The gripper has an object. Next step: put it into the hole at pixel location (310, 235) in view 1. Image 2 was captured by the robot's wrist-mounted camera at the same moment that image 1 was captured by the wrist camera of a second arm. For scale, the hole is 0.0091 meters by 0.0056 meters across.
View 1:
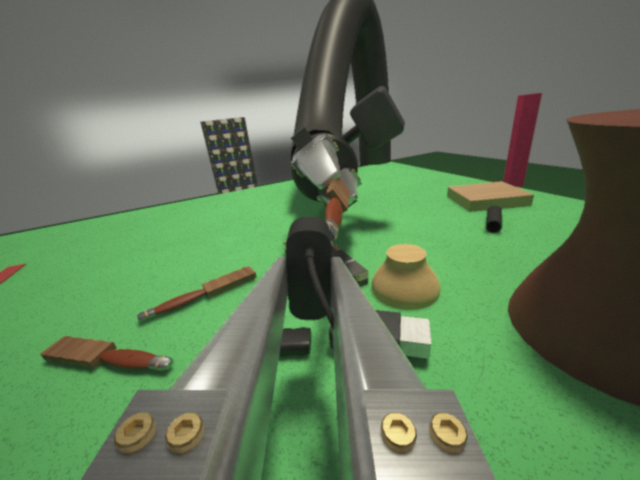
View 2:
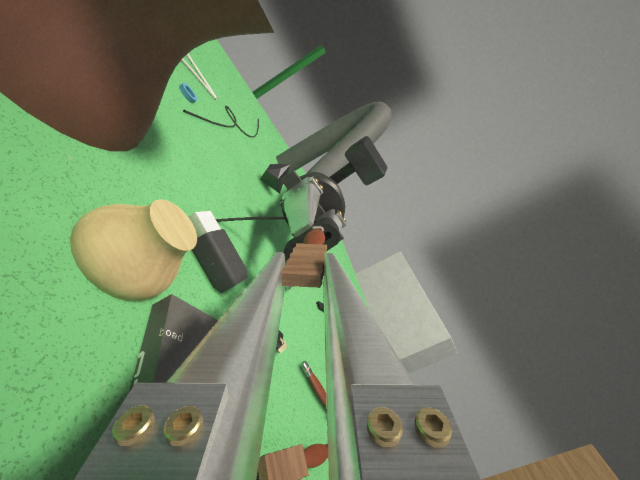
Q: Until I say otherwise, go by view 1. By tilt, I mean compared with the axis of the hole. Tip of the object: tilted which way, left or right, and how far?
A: 7° to the left
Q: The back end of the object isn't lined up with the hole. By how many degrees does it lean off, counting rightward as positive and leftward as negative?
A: +7°
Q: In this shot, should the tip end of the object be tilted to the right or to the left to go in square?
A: It should be tilted to the right.
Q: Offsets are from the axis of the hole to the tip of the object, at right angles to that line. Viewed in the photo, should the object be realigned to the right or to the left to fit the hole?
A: Left
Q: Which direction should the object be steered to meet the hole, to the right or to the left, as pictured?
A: It should be steered to the left.
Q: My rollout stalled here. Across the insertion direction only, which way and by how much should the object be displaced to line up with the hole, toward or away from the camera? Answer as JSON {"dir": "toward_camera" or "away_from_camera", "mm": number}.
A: {"dir": "toward_camera", "mm": 1}
